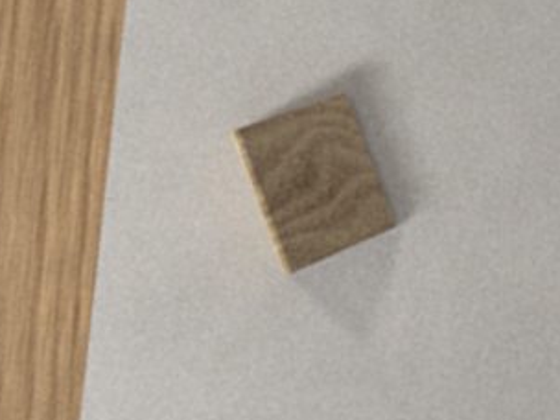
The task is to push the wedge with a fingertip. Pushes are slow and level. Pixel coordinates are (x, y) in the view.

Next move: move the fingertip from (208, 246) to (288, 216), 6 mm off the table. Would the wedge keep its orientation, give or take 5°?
No
